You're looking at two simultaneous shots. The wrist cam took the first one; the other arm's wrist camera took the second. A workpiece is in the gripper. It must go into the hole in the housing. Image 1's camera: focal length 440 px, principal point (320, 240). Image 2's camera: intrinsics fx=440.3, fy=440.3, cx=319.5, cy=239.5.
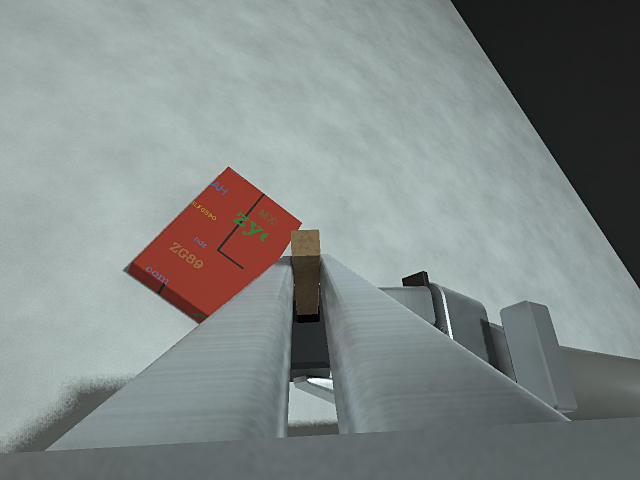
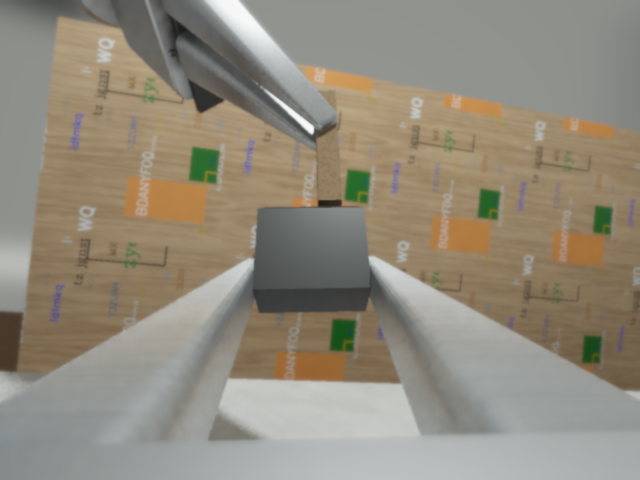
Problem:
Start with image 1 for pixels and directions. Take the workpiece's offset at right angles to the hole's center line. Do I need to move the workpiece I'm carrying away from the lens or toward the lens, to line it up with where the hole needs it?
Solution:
I need to move it toward the lens.
